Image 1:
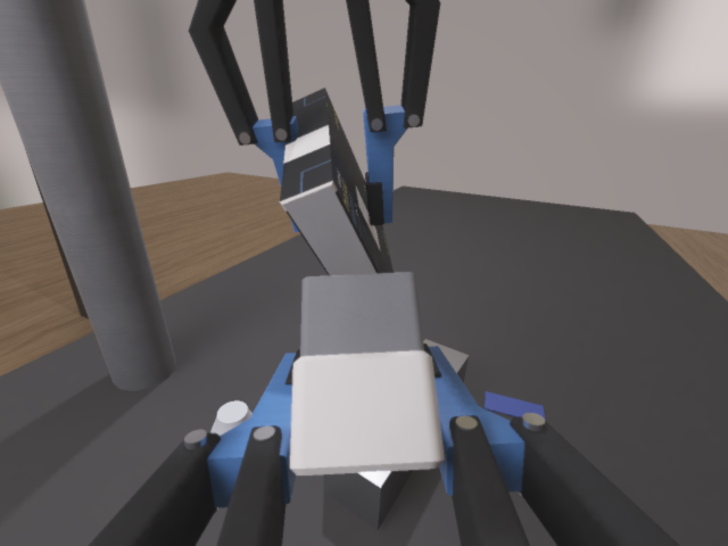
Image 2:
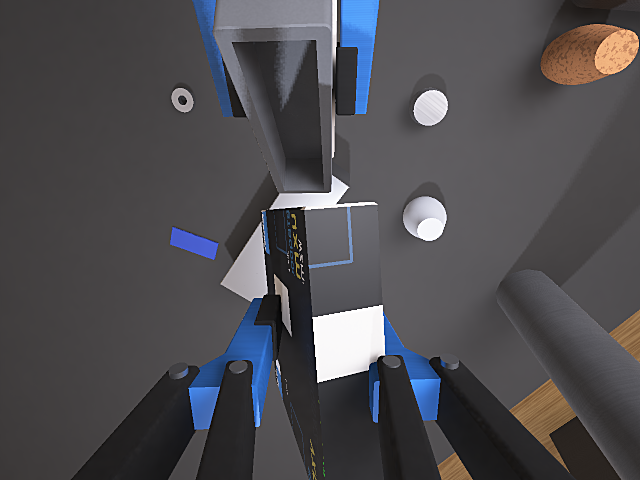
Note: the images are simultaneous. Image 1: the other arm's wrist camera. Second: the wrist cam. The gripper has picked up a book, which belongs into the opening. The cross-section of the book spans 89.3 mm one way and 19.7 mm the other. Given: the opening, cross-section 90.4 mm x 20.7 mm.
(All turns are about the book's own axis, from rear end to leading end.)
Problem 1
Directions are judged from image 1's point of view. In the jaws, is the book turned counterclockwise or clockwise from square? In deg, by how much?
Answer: counterclockwise, 16.0°
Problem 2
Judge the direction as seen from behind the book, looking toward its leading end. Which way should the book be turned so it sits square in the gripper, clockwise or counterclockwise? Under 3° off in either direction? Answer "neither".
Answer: counterclockwise
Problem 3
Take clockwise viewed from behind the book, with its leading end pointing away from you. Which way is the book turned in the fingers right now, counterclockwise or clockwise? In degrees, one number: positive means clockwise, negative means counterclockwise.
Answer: 16.0
